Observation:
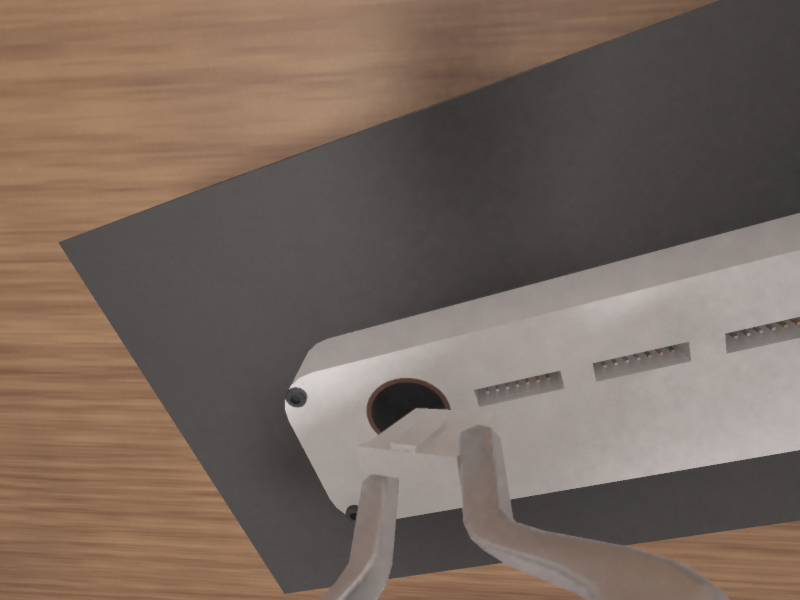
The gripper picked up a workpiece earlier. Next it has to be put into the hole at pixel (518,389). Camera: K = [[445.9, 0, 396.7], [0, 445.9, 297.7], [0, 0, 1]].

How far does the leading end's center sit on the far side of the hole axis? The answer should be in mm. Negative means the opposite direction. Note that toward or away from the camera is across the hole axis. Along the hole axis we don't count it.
+1.5
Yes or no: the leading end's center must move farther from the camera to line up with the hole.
No
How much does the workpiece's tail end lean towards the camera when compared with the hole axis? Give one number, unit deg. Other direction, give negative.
+20
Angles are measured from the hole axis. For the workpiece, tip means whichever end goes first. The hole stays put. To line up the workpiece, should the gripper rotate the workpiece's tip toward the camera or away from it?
Rotate the tip 20° toward the camera.
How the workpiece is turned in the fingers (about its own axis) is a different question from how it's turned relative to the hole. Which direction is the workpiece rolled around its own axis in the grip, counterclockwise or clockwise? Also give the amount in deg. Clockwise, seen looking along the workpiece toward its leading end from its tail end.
24° clockwise
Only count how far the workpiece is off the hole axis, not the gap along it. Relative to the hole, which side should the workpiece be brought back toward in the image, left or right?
Right
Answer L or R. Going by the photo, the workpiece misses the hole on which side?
L
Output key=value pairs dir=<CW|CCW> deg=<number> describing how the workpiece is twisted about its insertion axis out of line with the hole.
dir=CW deg=4
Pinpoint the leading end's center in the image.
(456, 419)
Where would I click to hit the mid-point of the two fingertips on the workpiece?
(427, 454)
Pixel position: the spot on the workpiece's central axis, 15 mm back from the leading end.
(426, 446)
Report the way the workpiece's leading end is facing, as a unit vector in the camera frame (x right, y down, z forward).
[0.51, -0.13, 0.85]
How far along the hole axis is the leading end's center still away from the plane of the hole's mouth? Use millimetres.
6.7 mm
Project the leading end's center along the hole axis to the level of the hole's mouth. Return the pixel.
(455, 402)
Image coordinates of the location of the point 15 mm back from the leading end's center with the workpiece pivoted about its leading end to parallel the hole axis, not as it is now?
(458, 467)
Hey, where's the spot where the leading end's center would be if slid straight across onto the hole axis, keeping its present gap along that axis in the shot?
(523, 406)
